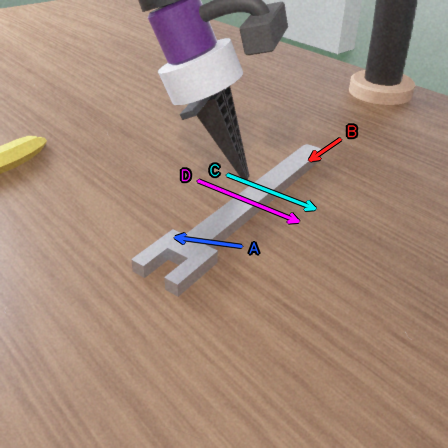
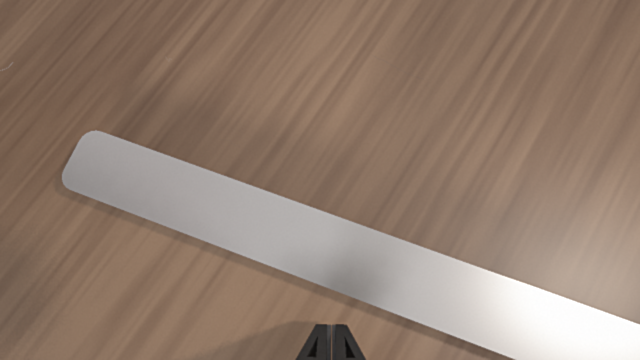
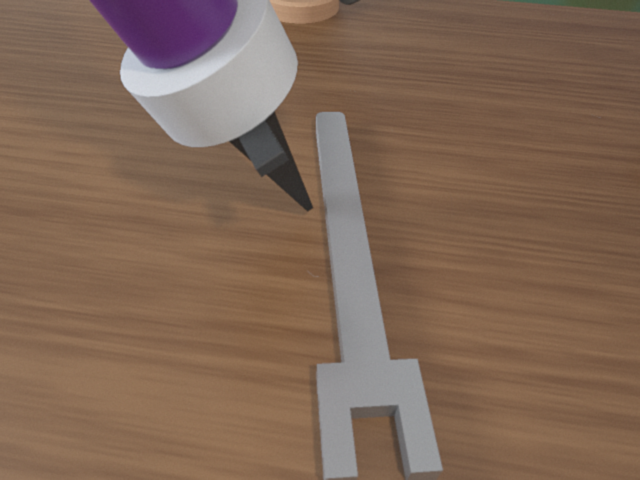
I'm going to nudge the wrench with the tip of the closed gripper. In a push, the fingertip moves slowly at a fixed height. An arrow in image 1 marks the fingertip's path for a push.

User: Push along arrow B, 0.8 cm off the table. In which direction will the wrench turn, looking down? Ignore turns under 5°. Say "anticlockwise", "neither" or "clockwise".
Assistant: neither
